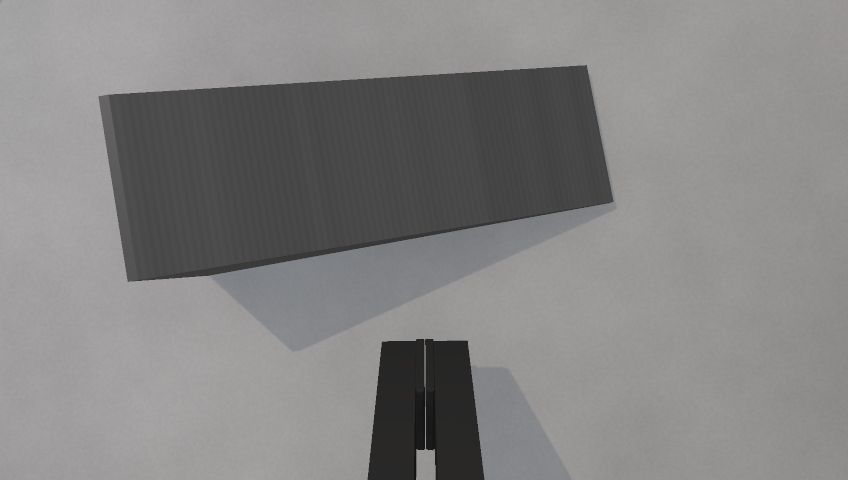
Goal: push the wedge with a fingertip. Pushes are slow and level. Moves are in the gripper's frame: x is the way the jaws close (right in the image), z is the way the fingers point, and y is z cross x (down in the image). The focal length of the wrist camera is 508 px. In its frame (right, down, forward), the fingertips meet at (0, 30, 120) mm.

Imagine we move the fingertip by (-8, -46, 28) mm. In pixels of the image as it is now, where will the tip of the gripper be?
(389, 141)

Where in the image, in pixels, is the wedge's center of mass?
(332, 174)

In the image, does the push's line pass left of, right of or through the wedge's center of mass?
Right of it

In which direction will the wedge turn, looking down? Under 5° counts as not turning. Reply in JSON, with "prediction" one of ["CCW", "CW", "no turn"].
{"prediction": "CCW"}
